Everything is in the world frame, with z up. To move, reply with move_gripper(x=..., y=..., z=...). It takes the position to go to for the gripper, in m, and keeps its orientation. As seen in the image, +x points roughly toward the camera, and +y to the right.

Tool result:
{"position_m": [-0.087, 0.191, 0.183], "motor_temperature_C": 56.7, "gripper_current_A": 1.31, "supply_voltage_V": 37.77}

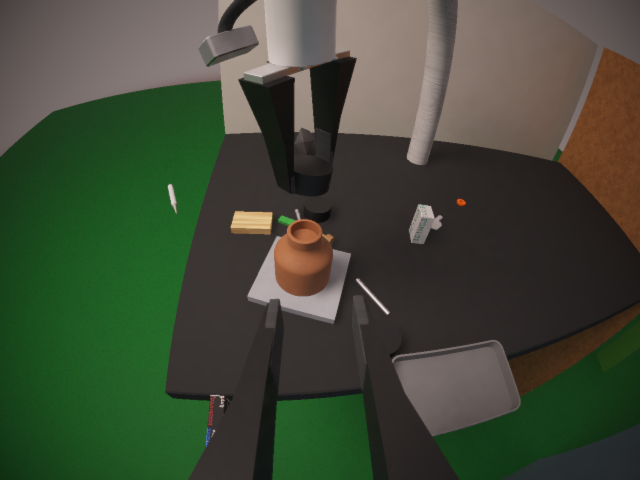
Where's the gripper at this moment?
[-0.087, 0.191, 0.183]

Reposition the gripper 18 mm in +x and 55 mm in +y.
move_gripper(x=-0.069, y=0.246, z=0.183)
